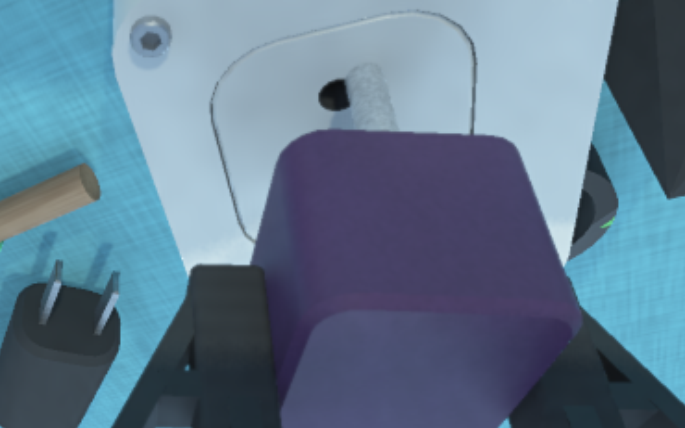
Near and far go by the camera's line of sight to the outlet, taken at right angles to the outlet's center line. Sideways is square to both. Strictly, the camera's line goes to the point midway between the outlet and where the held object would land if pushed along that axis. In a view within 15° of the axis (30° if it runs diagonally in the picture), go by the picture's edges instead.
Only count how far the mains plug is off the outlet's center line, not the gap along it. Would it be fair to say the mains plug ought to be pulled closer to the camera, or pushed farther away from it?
pushed
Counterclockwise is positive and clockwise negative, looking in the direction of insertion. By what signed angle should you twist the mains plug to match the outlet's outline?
+19°
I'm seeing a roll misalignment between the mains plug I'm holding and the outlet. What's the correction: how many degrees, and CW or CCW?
19° CCW
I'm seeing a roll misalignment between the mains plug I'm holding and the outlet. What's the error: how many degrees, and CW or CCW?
19° CW
